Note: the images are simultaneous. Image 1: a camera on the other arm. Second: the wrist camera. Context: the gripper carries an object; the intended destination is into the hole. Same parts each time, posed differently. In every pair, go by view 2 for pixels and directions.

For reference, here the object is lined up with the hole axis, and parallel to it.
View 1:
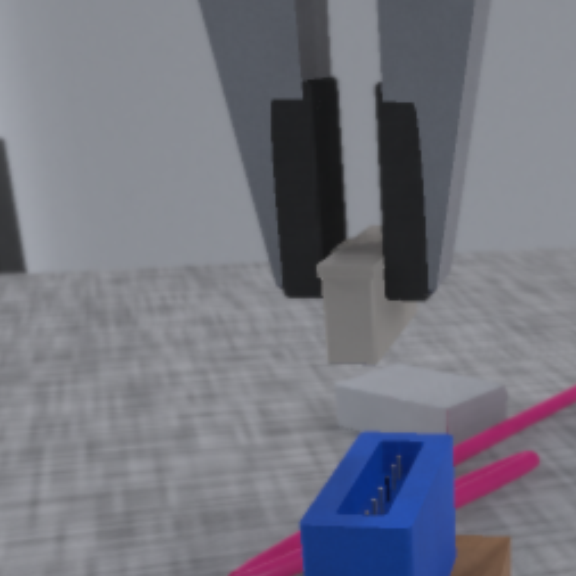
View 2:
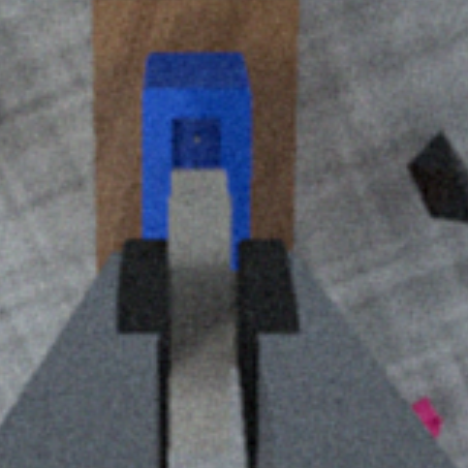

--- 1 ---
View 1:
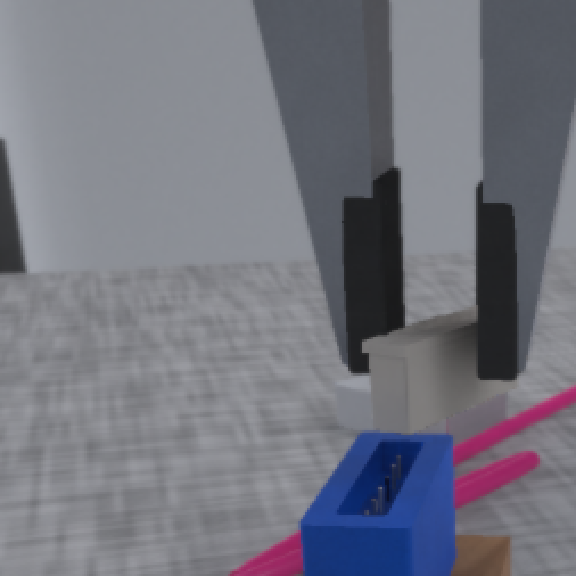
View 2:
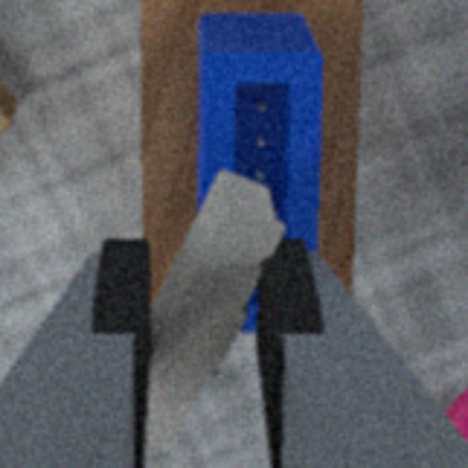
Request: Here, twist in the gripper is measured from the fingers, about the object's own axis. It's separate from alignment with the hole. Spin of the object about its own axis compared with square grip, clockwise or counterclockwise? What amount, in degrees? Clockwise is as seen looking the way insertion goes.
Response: clockwise, 25 degrees

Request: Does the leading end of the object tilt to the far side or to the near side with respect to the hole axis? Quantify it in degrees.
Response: near side, 2 degrees

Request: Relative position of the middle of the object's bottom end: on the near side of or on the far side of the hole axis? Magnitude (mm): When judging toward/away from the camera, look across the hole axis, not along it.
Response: far side, 8.7 mm

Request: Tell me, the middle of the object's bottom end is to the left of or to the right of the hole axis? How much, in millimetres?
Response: left, 12.7 mm

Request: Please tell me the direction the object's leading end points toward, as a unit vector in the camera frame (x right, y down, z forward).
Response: [-0.03, -0.28, 0.96]

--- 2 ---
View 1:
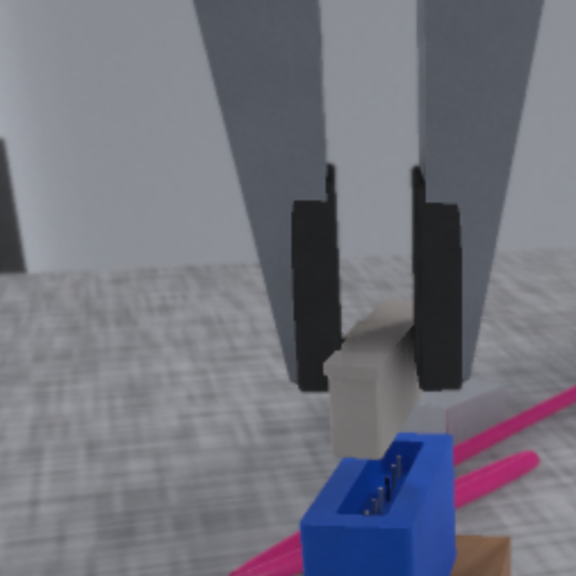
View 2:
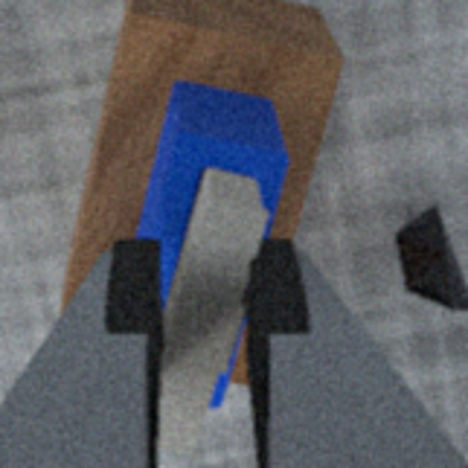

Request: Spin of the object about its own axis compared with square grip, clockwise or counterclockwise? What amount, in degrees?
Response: clockwise, 16 degrees

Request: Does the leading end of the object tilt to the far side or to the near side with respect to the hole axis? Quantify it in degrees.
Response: far side, 3 degrees

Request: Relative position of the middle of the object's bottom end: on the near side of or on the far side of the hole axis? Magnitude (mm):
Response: near side, 5.2 mm

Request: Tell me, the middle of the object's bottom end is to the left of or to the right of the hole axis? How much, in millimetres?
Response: left, 0.2 mm

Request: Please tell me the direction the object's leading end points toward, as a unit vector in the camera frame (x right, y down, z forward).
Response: [0.00, -0.23, 0.97]
